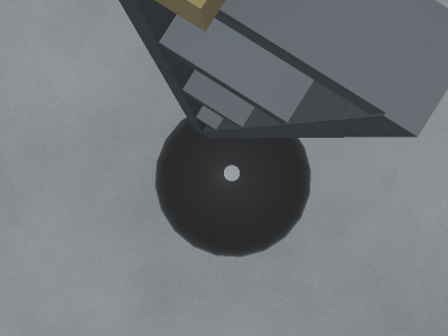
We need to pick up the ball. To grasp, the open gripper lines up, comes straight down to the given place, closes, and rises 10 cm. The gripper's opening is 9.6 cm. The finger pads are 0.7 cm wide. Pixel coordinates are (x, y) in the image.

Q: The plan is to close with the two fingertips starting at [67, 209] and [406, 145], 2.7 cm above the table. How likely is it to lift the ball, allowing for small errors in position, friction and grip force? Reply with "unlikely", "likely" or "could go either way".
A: likely
